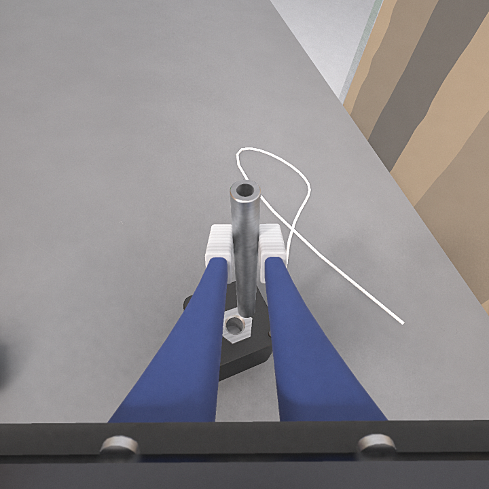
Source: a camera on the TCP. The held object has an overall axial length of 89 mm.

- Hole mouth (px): (234, 324)
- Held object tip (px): (246, 309)
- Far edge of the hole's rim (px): (237, 316)
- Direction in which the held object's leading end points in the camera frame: [0.01, 0.56, 0.83]
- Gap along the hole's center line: 21 mm
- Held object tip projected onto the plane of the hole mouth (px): (241, 325)
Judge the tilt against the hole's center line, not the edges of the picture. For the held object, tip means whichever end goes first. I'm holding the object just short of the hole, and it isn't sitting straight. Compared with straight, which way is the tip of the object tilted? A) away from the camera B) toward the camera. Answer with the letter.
A
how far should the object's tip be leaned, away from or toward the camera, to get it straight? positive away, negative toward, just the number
-4°
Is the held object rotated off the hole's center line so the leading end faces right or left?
Right
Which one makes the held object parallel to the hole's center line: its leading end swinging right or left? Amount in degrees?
Left, 7°
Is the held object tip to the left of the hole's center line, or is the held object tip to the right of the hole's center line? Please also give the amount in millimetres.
Right, 4 mm
